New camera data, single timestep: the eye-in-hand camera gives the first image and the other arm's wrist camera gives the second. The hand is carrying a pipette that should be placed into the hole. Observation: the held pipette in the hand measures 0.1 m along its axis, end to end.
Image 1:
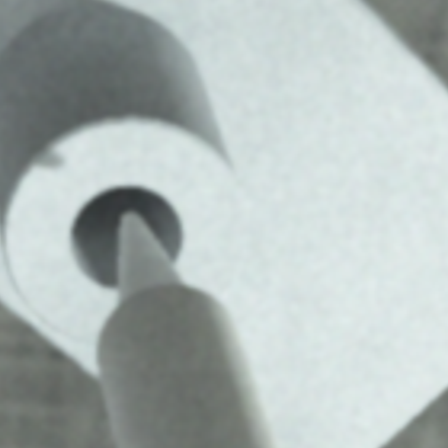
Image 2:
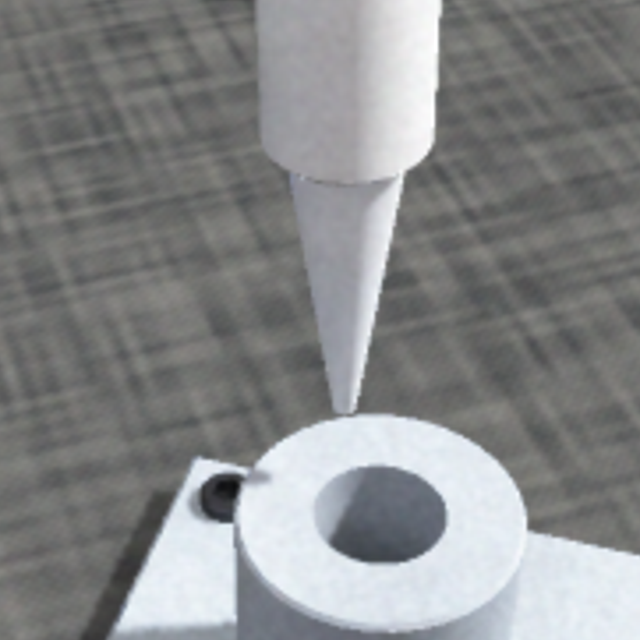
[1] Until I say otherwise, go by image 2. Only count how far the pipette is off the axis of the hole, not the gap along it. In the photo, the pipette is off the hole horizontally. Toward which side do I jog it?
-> The right side

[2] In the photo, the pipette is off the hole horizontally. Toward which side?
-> The left side

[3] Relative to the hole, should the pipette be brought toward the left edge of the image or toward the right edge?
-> It should be brought toward the right edge.

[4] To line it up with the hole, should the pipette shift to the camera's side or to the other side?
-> the camera's side

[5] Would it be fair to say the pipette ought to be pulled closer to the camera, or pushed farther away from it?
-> pulled

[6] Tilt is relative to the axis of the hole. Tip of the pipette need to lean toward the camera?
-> No

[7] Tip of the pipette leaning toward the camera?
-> Yes

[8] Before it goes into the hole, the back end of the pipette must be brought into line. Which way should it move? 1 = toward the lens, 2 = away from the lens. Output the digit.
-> 1
